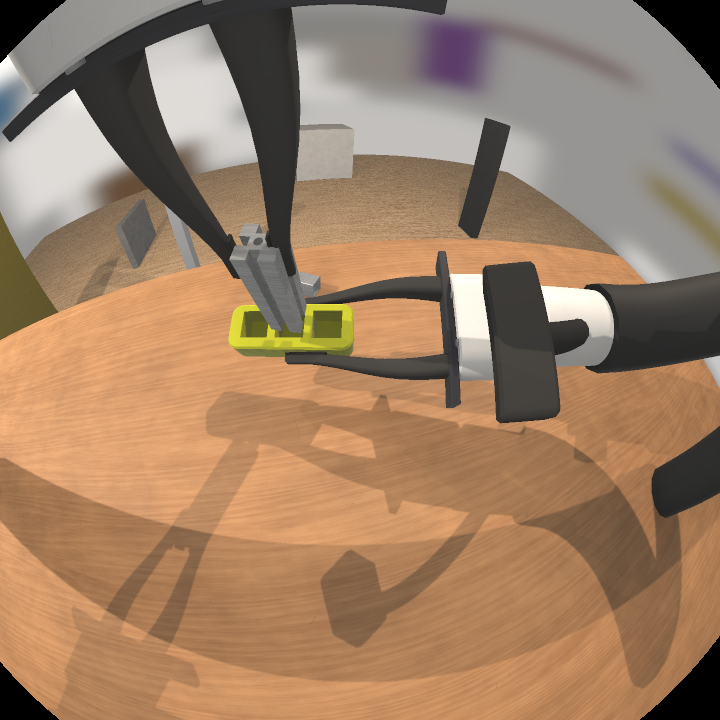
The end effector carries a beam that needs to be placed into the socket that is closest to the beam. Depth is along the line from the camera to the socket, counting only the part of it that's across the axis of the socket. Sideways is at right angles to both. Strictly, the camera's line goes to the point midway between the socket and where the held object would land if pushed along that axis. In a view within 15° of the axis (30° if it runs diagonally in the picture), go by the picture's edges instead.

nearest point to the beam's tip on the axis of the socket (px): (285, 315)
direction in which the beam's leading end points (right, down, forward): [-0.02, 0.26, 0.97]
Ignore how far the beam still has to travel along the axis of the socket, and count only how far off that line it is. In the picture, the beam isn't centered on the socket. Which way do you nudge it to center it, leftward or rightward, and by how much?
Leftward, 1.8 mm
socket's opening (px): (289, 323)
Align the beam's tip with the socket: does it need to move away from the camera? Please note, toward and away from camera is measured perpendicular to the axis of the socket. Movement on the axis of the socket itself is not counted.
yes
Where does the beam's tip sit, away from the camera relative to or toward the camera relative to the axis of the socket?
toward
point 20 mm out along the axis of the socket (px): (283, 312)
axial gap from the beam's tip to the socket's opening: 14.4 mm
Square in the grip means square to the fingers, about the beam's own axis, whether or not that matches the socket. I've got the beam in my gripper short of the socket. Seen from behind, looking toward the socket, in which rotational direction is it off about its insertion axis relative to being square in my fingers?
Clockwise
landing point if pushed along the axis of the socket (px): (293, 325)
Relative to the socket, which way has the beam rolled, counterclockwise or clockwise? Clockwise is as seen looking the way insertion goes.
clockwise
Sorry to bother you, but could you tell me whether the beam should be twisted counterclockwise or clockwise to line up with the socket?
Counterclockwise
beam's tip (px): (289, 317)
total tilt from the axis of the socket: 3°
